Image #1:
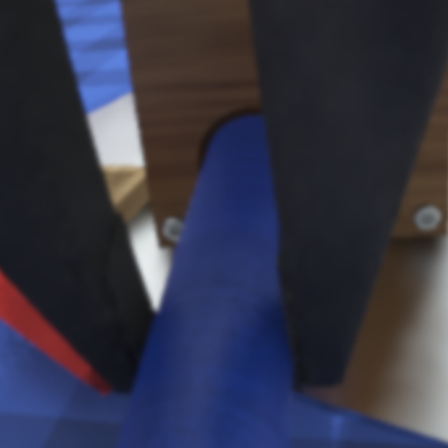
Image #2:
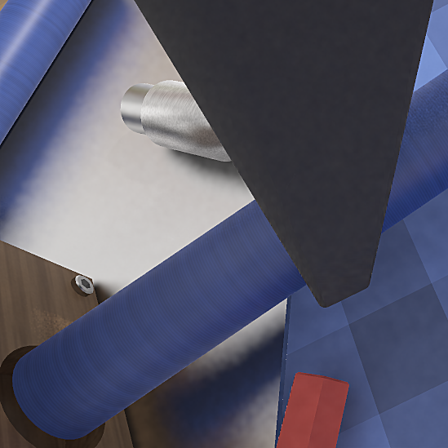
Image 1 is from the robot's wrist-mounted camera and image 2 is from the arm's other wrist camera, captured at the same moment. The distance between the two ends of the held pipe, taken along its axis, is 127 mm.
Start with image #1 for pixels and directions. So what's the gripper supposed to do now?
It's lined up and straight, so slide it straight in.

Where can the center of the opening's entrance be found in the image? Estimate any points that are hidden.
[257, 163]

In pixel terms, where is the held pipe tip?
[256, 161]

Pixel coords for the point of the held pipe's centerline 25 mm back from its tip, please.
[245, 215]

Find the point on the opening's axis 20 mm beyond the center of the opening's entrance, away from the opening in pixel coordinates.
[249, 205]

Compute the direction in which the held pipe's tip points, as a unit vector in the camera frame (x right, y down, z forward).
[-0.05, -0.58, 0.81]

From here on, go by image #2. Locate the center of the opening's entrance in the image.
[55, 399]

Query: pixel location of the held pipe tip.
[58, 393]

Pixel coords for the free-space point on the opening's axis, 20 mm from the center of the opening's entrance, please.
[133, 346]

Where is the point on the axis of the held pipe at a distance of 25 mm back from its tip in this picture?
[155, 327]

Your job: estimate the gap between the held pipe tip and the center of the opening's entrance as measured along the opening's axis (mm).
1.9 mm

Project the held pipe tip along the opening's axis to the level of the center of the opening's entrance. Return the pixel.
[50, 398]

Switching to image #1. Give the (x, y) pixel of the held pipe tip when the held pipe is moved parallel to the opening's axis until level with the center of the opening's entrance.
[256, 158]
